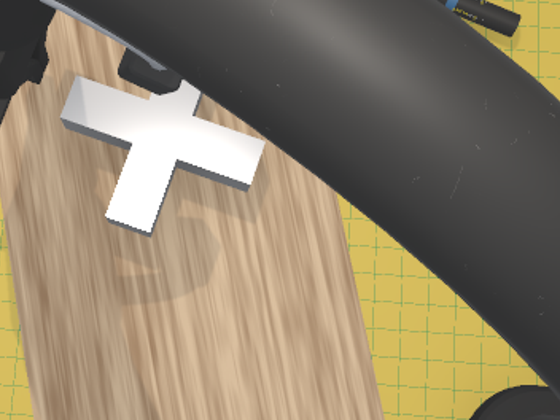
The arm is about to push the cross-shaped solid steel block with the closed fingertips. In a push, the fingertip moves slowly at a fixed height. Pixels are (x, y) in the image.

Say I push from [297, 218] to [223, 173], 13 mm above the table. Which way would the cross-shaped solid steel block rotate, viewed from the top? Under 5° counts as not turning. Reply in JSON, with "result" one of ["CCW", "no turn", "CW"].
{"result": "no turn"}
